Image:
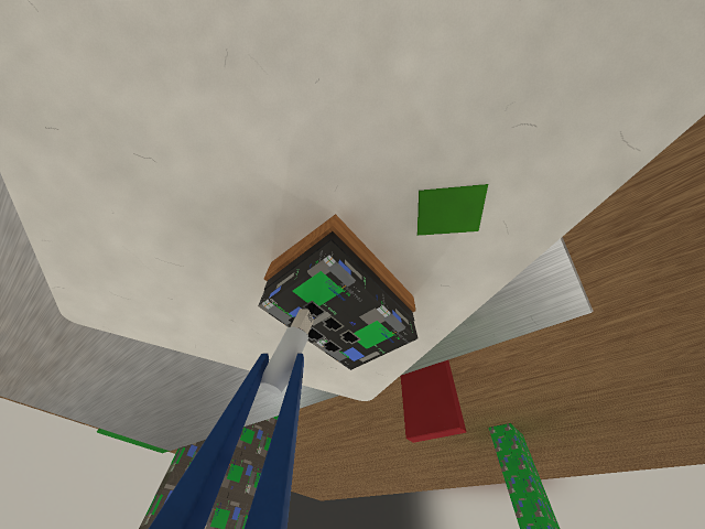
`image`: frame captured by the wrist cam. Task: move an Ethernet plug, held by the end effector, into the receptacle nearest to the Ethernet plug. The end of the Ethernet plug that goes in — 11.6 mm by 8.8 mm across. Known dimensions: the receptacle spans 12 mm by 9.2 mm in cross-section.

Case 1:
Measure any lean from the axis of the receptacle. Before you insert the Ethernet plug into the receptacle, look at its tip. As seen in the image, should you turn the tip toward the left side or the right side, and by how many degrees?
The left side, 13.6 degrees
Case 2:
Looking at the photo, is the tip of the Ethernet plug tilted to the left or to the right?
To the right.
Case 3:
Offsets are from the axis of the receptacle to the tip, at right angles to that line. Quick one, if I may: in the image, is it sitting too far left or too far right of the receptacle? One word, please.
left
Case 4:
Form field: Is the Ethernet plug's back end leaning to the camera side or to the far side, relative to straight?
The back end leans 9.7° to the far side.
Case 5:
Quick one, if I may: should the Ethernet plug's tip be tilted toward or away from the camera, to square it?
Away
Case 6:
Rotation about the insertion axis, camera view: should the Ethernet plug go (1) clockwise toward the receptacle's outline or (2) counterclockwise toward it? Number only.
2
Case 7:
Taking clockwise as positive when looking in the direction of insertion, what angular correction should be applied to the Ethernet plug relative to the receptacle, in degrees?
-27.6°
